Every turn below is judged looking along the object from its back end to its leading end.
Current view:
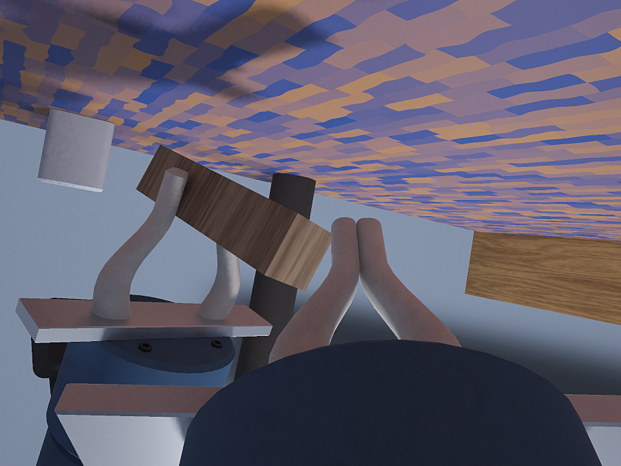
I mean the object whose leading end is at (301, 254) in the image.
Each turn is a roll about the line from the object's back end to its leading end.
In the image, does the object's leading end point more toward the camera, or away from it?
Toward

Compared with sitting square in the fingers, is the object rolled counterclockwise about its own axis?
Yes

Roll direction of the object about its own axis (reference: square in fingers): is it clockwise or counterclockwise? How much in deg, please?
Counterclockwise, 12°
